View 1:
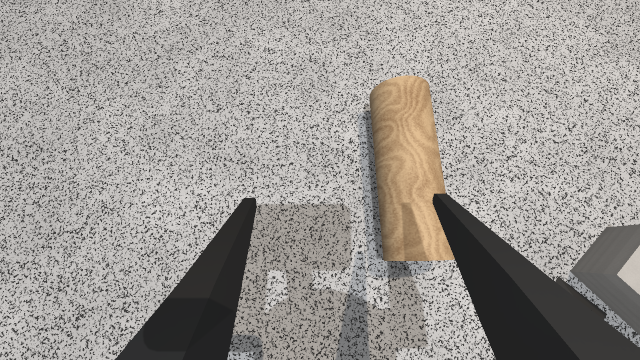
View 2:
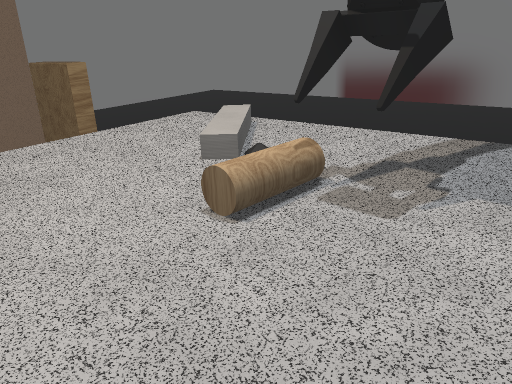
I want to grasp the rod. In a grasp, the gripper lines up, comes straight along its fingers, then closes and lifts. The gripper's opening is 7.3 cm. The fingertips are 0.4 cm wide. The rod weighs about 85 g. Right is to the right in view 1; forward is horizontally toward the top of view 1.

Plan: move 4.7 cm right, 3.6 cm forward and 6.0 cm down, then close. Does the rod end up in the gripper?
Yes.
